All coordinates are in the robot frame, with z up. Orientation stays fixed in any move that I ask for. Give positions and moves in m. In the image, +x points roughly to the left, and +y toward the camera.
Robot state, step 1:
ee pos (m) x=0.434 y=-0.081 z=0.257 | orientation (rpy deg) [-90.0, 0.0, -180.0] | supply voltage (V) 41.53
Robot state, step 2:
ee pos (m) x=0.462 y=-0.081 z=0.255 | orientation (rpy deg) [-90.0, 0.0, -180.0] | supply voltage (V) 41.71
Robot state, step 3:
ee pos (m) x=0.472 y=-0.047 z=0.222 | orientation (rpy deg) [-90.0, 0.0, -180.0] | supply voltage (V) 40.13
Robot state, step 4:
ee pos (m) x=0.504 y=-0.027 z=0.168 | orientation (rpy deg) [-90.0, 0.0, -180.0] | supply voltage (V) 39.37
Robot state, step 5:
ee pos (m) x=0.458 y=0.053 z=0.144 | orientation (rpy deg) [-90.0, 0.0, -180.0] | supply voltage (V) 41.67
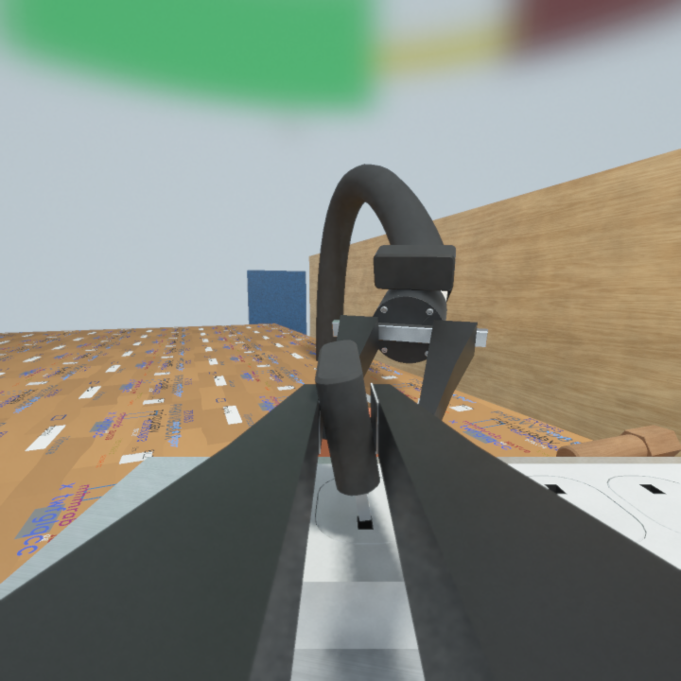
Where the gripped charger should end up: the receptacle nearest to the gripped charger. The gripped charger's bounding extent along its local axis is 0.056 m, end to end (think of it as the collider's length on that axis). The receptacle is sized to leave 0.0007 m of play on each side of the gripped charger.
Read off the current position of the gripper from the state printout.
x=0.458 y=0.053 z=0.144
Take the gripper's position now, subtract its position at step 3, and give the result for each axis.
x=-0.014 y=0.100 z=-0.078
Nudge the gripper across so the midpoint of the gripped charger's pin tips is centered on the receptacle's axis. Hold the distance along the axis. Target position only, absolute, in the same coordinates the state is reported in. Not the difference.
x=0.458 y=0.053 z=0.144
